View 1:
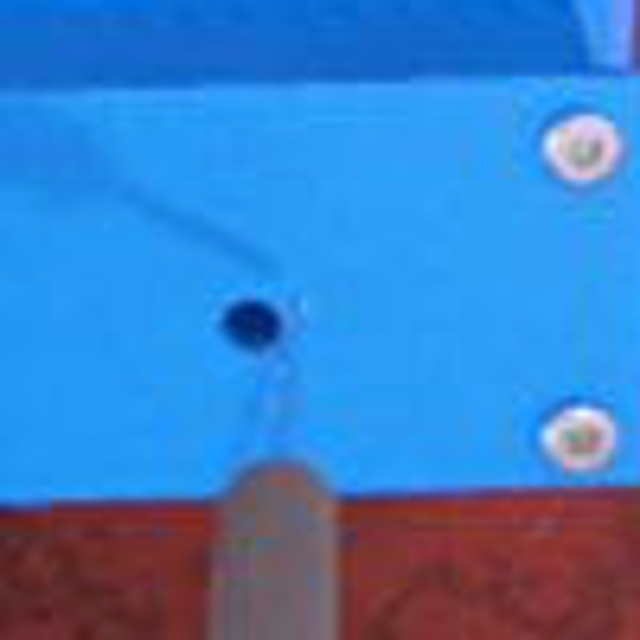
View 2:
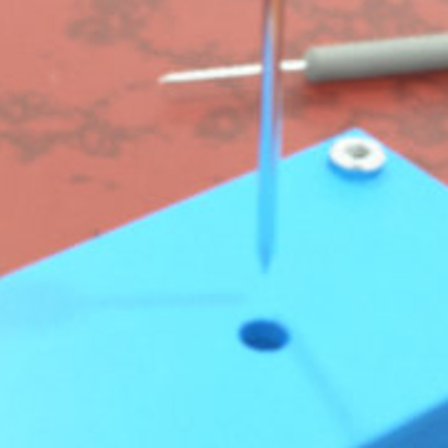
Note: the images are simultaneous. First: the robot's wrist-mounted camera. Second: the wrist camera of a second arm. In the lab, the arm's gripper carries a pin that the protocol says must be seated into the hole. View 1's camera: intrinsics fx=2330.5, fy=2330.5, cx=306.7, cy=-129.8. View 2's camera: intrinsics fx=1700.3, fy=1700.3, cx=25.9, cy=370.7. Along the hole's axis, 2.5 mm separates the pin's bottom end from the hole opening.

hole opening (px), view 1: (251, 327)
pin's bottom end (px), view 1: (294, 292)
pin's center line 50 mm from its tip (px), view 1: (270, 628)
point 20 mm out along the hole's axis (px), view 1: (246, 462)
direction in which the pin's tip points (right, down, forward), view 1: [0.02, -0.22, 0.97]
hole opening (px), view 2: (263, 334)
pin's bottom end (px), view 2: (265, 275)
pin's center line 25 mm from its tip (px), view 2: (272, 37)
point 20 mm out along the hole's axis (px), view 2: (289, 156)
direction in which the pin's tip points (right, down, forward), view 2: [0.06, 0.79, 0.61]
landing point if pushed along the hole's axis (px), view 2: (262, 296)
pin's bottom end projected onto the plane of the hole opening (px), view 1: (294, 277)

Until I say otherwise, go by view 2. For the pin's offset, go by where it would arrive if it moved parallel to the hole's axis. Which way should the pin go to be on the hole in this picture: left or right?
right

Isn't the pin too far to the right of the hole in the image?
No

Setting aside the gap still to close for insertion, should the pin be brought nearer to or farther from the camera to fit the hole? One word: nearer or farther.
nearer

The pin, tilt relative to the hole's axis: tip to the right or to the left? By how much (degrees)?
right, 4.9 deg

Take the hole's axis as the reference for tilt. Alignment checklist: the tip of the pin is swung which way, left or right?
right

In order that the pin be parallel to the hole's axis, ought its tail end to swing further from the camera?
no
